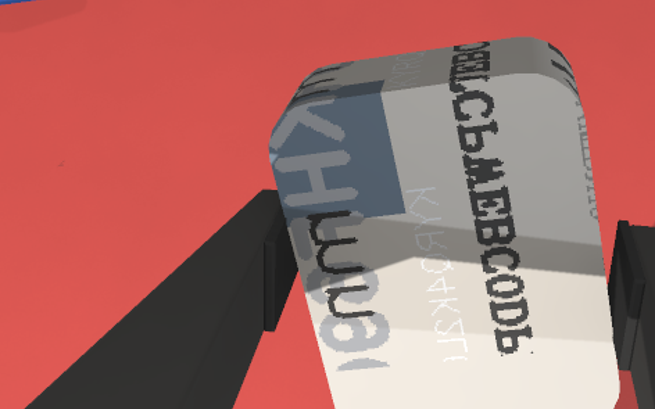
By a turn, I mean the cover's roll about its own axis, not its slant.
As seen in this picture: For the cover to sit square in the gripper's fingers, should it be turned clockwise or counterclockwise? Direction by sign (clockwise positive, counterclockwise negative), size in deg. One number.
14

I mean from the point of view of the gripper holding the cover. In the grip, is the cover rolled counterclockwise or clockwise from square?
Counterclockwise
